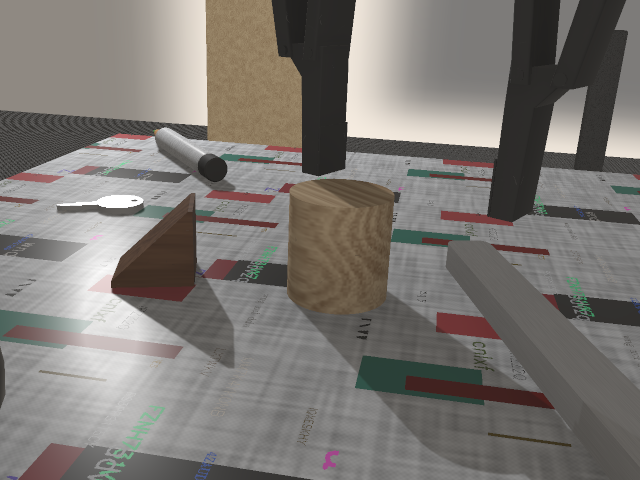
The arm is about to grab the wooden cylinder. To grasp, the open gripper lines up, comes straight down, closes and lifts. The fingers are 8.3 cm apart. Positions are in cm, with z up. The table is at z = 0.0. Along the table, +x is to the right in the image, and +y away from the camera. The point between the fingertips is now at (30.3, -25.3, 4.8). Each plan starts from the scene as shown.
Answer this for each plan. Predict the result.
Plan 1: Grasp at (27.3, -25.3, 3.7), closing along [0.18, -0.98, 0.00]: It's held firmly, and lifts cleanly.
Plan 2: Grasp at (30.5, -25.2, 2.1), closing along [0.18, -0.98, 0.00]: It slips out as the fingers close.
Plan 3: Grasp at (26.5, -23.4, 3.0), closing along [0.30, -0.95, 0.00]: A finger hits the wooden cylinder on the way in.
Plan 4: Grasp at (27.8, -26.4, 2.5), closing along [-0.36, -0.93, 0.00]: It's held firmly, and lifts cleanly.
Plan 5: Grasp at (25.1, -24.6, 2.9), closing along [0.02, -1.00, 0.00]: It slips out as the fingers close.
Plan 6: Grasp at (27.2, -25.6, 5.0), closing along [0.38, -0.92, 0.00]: The fingers miss it, and close on air.
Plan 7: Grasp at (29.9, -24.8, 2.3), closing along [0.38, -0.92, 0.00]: A finger catches its edge, and pushes it aside.
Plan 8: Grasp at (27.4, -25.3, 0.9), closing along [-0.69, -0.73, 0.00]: It's held firmly, and lifts cleanly.
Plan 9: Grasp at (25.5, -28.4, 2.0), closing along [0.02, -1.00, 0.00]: A finger hits the wooden cylinder on the way in.
